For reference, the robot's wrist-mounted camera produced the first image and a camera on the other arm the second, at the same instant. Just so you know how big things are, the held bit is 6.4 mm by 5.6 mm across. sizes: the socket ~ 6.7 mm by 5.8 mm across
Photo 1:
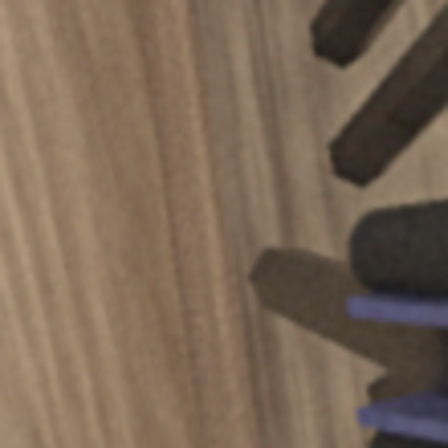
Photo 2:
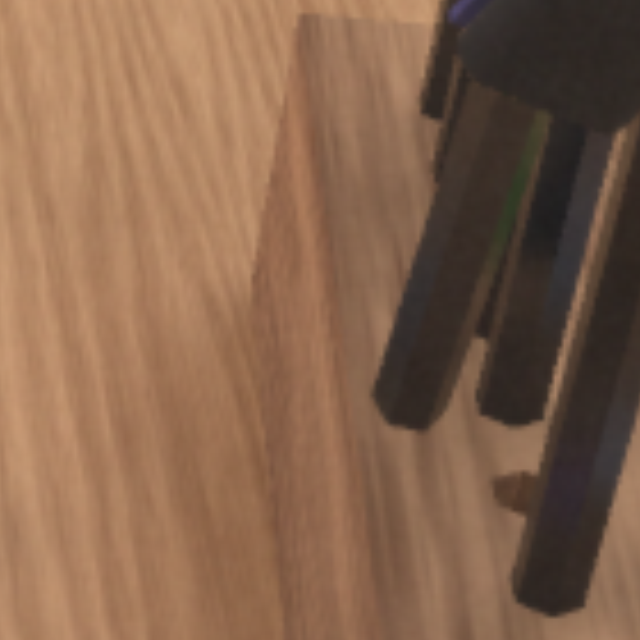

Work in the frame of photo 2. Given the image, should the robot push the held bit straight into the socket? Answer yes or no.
No. Swing the held bit's rear end 4.1 degrees left and 15.8 degrees to the far side, pivoting on its tip. Roll it 23.0 degrees clockwise, as seen from its rear end. Move the held bit 11.3 mm right and 3.3 mm to the far side. Then slide it straight in.
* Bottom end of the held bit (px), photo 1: [279, 277]
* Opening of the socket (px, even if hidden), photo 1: [377, 277]
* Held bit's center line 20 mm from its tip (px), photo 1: [336, 299]
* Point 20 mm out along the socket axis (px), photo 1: [434, 234]
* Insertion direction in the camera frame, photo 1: [-0.29, 0.13, 0.95]
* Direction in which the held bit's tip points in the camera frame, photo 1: [-0.32, -0.15, 0.93]
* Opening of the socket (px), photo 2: [527, 494]
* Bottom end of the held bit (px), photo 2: [408, 405]
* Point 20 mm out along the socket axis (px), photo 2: [576, 303]
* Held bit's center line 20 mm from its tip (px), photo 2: [458, 253]
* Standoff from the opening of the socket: 8.6 mm
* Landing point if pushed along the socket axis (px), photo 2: [390, 485]
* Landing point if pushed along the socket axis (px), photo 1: [262, 293]

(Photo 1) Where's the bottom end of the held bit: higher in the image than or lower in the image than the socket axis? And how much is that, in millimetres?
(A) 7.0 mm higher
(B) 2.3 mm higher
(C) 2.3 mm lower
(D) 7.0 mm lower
C

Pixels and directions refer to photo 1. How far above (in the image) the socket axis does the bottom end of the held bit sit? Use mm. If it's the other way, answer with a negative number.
-2.3
